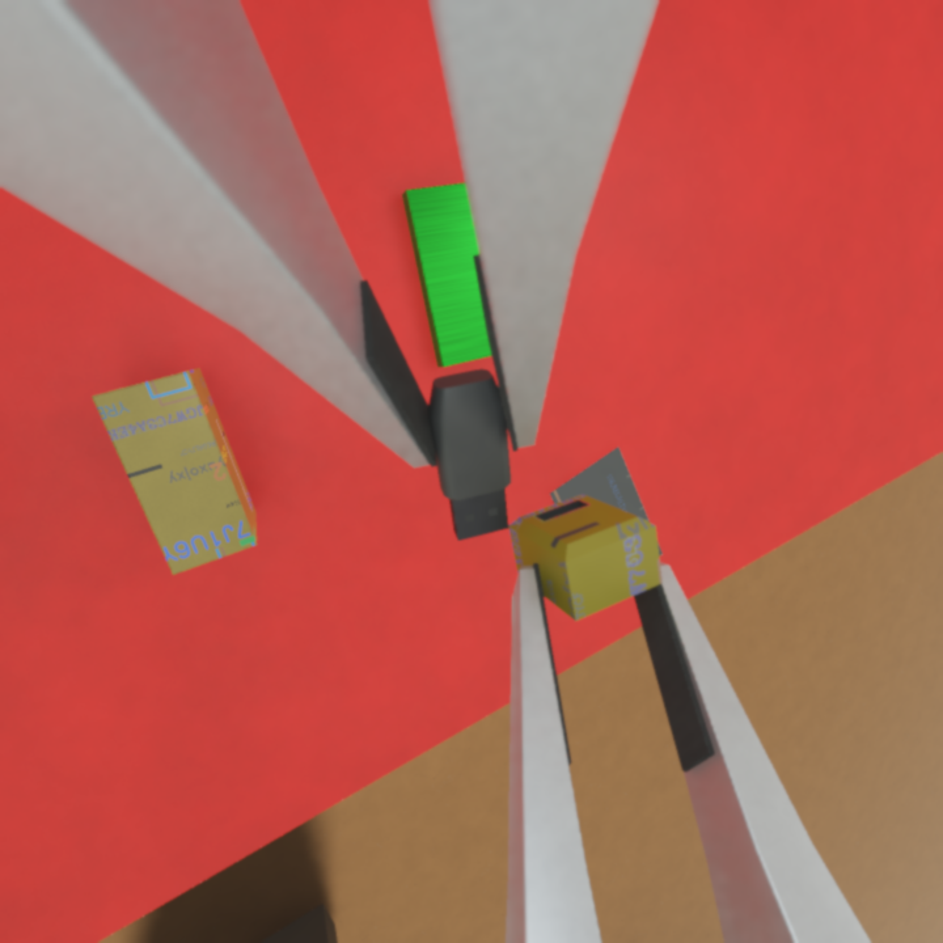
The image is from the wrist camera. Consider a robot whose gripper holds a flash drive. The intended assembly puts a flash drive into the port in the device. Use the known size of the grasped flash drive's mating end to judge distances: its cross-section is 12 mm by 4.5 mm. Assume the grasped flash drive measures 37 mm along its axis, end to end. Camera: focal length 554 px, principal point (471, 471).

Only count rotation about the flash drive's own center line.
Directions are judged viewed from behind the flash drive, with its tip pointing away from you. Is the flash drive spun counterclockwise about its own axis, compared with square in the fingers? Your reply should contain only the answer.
Yes

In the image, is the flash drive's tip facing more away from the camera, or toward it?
Away
